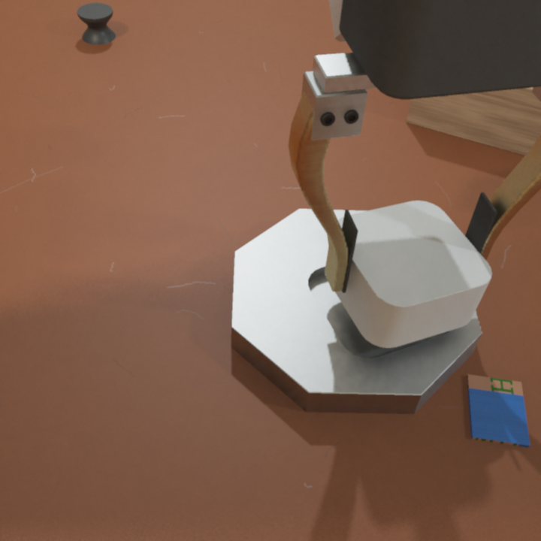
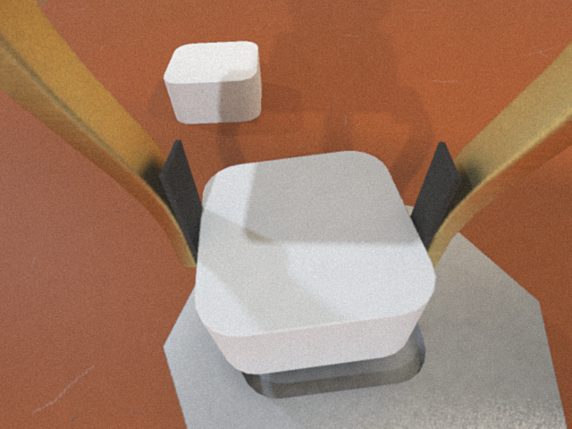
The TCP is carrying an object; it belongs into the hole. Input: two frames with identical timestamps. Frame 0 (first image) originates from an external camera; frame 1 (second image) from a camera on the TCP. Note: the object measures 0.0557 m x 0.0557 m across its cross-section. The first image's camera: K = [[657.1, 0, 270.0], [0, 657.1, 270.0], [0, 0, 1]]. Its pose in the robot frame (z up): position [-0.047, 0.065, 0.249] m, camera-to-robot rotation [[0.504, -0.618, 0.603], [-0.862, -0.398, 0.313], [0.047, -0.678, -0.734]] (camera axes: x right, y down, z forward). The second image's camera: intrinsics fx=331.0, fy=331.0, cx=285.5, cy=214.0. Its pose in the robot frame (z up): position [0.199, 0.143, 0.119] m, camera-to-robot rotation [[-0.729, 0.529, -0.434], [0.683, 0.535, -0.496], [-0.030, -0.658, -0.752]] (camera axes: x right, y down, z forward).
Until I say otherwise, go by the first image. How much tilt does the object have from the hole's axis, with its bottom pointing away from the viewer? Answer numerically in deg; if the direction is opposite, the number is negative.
-2

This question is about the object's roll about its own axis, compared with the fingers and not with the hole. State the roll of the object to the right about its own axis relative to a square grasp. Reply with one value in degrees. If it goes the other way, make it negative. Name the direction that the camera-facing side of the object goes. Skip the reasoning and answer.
9

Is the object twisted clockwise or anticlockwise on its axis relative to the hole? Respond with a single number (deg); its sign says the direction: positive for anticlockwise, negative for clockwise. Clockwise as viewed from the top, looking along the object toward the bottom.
0

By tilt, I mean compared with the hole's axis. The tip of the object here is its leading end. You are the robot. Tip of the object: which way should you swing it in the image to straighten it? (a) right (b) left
a

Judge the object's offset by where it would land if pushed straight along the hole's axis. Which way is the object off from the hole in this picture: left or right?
right

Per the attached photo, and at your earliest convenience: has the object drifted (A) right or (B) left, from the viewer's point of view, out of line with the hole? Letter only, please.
A
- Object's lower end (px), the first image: [397, 291]
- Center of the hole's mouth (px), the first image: [379, 299]
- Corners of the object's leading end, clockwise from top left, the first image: [316, 263], [416, 238], [481, 321], [373, 354]
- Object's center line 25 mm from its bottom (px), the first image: [410, 252]
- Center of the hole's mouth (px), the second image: [322, 298]
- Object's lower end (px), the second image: [306, 276]
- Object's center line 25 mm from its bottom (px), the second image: [304, 229]
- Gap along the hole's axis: 8.6 mm
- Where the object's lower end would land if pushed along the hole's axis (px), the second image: [306, 289]
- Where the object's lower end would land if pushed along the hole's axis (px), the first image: [393, 303]

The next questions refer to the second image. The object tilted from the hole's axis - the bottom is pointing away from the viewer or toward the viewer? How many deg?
0°
